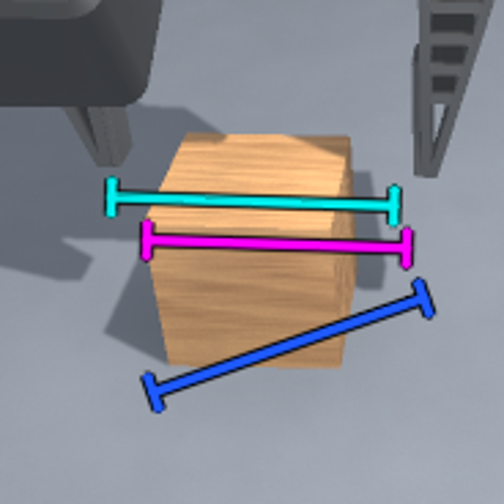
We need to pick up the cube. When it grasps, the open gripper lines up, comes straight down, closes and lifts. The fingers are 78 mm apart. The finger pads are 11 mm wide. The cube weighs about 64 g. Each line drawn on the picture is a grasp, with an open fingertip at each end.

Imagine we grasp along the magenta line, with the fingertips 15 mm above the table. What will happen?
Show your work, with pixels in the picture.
Open fingertips: [146, 240] and [406, 248]
Way in: clear.
The fingers overlap it by 32 mm from their tips.
Width at the pads: 46 mm
Once gripped, the pads press on it head-on.
Weight: about 64 g
Center of mass: [262, 248], 14 mm horizontally from the middle of where it's gripped
The pads can hold that.
Answer: It's held firmly, and lifts cleanly.
